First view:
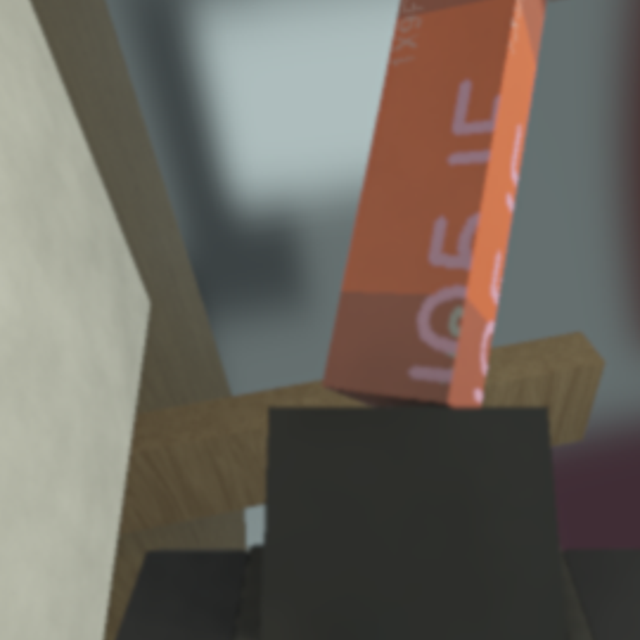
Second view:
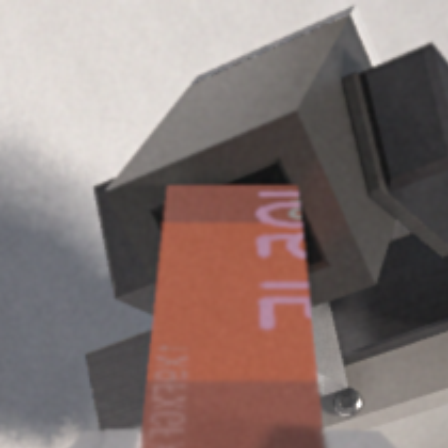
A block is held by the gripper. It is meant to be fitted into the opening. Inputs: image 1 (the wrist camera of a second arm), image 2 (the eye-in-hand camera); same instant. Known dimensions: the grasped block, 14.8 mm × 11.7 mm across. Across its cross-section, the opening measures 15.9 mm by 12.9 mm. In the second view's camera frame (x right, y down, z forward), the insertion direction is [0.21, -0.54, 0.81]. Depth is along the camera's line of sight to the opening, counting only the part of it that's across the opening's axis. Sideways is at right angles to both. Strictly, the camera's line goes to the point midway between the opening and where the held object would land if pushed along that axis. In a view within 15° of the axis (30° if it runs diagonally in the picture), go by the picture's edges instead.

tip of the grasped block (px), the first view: (401, 404)
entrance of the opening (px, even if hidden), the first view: (399, 425)
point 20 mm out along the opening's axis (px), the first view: (395, 258)
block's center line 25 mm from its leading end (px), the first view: (438, 200)
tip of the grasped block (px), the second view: (232, 233)
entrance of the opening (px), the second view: (239, 237)
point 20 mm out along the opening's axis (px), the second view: (200, 310)
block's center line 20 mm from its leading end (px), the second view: (232, 309)
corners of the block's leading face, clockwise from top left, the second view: (167, 185), (297, 185), (294, 280), (170, 280)
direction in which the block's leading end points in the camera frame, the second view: [0.00, -0.56, 0.83]
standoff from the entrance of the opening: 2.7 mm
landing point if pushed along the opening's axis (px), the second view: (237, 224)
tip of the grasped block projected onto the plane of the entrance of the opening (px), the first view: (402, 427)
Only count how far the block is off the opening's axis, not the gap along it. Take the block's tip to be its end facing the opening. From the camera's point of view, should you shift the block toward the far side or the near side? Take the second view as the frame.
The far side
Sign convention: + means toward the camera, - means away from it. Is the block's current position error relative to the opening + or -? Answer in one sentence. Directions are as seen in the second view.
The error is +.
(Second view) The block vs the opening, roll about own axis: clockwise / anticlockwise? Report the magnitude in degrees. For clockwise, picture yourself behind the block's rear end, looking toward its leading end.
26° clockwise
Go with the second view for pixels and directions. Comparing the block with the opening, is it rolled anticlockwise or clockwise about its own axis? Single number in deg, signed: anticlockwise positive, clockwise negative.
-26
